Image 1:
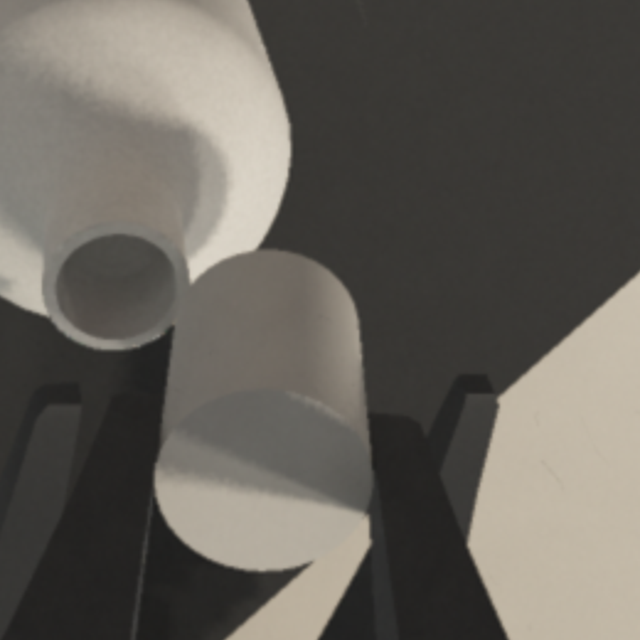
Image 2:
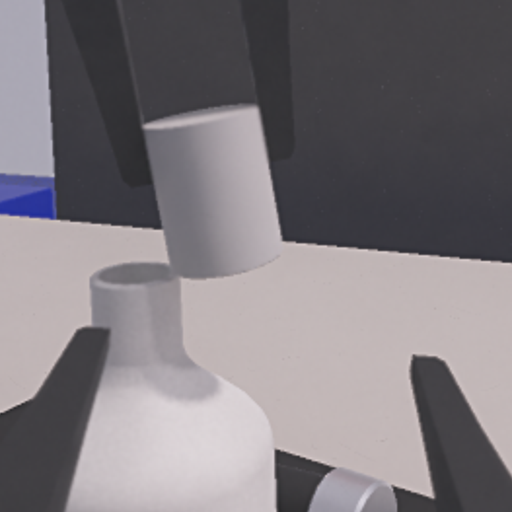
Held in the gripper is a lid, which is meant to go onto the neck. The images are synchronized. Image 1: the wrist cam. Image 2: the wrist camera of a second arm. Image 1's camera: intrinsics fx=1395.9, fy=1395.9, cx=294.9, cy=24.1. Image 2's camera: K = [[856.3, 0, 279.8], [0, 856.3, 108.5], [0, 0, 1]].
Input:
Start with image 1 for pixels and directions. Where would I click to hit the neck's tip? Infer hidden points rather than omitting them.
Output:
(116, 287)

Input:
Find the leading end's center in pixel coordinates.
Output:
(266, 329)

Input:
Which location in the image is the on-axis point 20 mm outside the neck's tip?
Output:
(122, 387)

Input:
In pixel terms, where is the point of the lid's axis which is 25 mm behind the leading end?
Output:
(264, 463)

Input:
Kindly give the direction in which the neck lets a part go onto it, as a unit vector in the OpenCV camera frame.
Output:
[-0.15, -0.34, 0.93]

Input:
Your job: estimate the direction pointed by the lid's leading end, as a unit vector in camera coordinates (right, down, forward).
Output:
[-0.01, -0.34, 0.94]

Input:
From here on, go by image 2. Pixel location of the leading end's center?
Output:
(227, 259)

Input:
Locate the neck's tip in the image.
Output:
(135, 273)

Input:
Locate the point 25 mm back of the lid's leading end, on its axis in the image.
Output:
(203, 131)

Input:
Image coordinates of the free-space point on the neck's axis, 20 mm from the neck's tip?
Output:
(130, 171)

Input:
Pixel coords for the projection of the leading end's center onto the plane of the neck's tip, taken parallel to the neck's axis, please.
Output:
(227, 273)

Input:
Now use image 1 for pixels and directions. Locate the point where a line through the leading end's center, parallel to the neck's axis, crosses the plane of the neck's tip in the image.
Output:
(263, 317)

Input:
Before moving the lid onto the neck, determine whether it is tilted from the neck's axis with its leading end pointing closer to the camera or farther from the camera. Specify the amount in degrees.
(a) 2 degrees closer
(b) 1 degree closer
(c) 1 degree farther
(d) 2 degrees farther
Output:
d

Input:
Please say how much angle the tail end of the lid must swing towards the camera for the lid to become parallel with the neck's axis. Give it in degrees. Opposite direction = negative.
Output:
-2

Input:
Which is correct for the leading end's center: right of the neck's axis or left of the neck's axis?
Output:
Right

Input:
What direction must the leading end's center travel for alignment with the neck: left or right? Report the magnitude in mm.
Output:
Left, 16.6 mm

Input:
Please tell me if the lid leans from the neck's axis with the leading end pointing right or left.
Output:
Right

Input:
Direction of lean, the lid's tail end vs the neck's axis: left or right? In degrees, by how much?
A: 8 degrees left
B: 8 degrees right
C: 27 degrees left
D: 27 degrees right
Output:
A

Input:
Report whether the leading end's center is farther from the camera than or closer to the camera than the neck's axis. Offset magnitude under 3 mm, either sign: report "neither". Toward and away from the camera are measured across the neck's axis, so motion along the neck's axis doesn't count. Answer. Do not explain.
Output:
Farther

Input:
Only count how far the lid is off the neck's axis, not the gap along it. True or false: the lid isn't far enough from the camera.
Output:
False
